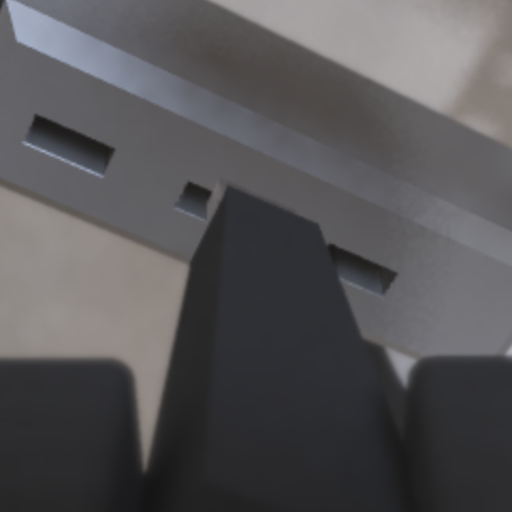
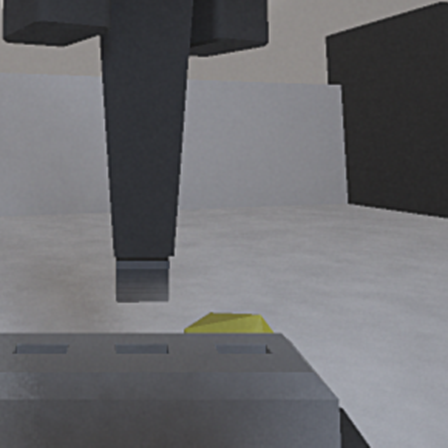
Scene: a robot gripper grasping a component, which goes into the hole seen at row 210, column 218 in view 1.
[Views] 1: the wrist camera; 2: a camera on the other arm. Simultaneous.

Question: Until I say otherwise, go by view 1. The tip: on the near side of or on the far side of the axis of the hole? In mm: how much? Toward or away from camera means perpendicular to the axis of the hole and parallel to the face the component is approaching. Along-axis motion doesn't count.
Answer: 7 mm to the near side

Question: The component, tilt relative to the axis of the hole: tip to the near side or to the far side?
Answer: far side

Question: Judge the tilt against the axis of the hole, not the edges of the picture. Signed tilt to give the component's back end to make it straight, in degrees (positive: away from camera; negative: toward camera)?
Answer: +5.6°
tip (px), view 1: (251, 205)
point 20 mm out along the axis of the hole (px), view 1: (207, 328)
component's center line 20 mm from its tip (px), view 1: (258, 317)
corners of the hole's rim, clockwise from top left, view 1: (188, 181), (262, 214), (247, 239), (174, 207)
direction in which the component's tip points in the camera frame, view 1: [-0.06, -0.49, 0.87]
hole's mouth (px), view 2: (142, 348)
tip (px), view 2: (141, 298)
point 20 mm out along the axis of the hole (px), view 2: (141, 218)
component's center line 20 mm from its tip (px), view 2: (141, 160)
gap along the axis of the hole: 10 mm
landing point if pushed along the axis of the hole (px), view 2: (142, 370)
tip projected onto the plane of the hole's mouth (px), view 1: (254, 154)

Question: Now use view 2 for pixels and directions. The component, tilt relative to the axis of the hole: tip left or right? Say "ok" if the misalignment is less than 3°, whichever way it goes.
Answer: ok
